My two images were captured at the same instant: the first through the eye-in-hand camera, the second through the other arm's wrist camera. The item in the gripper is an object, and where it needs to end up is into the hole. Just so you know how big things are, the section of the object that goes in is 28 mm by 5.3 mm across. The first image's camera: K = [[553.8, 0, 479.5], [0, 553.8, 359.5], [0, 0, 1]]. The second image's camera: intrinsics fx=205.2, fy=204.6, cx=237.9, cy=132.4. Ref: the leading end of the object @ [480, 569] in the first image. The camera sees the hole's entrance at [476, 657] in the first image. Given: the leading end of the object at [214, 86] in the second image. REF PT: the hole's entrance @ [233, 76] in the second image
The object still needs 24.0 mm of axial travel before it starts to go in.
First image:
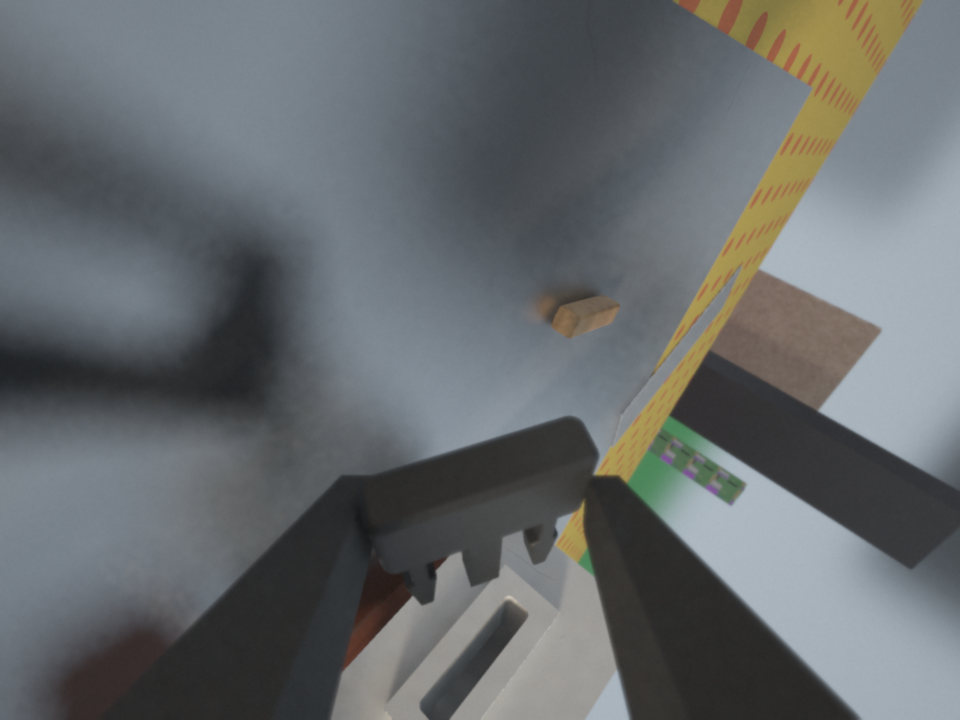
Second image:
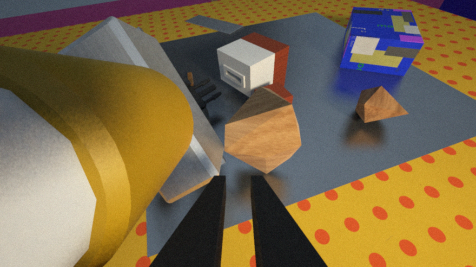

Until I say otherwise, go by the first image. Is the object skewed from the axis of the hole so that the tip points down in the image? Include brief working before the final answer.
Tip at [480, 569]
30 mm back along its center line: [480, 507]
If it were straight, that would be at [487, 501]
The difference has a component of 6.4 px down in the image
At about 6.3 px/mm, that's 6.4 / 6.3 = 1.0 mm
Its rear end leans asin(1.0 / 30) = 2° that way, so its tip points up in the image
Final answer: No
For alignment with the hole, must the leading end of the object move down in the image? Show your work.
Tip at [480, 569], hole at [476, 657]
Gap along the axis ≈ 24.0 mm
Pushed straight in, it lands at [476, 605]
Its miss has a component of 51.7 px up in the image
Scale that way ≈ 4.94 px/mm
Offset = 51.7 / 4.94 = 10.5 mm
Final answer: Yes
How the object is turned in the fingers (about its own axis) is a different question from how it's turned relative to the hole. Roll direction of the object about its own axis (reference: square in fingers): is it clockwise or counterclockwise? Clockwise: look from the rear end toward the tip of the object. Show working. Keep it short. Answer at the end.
Across its tip, its midline runs from [416, 592] to [541, 547]
Square in the fingers, that would run from [414, 569] to [546, 569]
So it's rolled about 19° counterclockwise
Final answer: Counterclockwise
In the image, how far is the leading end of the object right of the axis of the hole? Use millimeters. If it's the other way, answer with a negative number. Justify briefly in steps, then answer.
Tip at [480, 569], hole at [476, 657]
Gap along the axis ≈ 24.0 mm
Pushed straight in, it lands at [476, 605]
Its miss has a component of 0.2 px right
Scale that way ≈ 4.56 px/mm
Offset = 0.2 / 4.56 = 0.0 mm
Final answer: 0.0
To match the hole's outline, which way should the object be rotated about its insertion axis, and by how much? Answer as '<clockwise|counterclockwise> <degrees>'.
counterclockwise 30
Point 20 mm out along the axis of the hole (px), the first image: [479, 634]
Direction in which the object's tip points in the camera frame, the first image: [0.00, 0.61, 0.80]
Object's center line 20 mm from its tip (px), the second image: [202, 93]
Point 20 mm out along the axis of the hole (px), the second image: [220, 83]
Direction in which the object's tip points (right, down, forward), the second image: [0.72, -0.55, 0.43]
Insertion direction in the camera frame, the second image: [0.75, -0.52, 0.41]
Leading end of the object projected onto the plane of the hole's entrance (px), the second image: [229, 78]
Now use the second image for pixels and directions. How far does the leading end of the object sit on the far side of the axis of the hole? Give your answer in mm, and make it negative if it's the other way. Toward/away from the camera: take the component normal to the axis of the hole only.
10.4
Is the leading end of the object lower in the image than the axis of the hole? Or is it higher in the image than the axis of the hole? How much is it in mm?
0.4 mm lower
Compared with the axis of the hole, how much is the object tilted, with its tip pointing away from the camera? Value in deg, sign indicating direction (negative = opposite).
2
